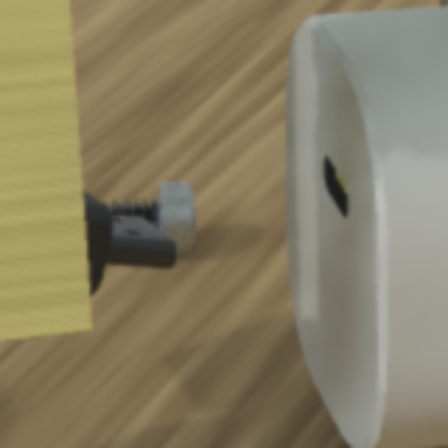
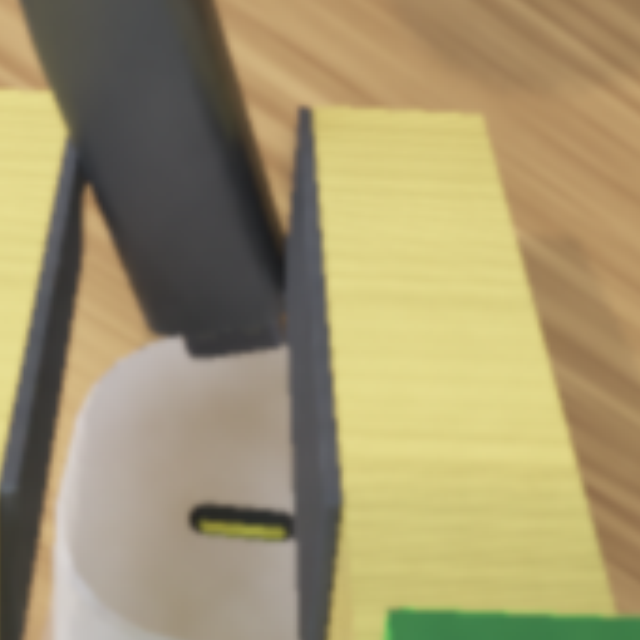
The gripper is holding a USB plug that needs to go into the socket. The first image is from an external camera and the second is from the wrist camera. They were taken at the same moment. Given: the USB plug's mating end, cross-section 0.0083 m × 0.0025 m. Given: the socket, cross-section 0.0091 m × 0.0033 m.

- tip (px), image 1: (157, 243)
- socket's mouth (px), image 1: (335, 186)
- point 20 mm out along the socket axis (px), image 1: (99, 207)
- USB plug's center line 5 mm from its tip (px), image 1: (103, 239)
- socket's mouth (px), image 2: (243, 522)
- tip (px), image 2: (238, 343)
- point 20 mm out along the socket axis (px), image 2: (258, 325)
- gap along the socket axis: 15.5 mm
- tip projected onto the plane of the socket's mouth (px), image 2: (227, 490)
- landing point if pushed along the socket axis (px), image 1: (339, 227)
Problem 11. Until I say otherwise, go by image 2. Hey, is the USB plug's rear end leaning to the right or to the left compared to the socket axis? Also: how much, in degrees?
left, 14°
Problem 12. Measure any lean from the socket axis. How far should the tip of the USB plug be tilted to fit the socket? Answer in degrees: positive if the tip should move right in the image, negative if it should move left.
-14°
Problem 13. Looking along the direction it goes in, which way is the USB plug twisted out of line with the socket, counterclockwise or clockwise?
It's twisted 4° counterclockwise out of line.
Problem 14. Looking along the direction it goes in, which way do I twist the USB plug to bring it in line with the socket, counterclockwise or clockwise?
Twist it 4° clockwise.
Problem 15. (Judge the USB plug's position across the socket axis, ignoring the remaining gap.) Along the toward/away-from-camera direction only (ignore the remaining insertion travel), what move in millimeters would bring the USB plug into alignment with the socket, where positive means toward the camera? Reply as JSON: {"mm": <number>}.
{"mm": 3.1}
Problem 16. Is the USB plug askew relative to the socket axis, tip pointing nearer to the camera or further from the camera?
further
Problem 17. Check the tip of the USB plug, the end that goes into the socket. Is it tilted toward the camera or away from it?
Away from it
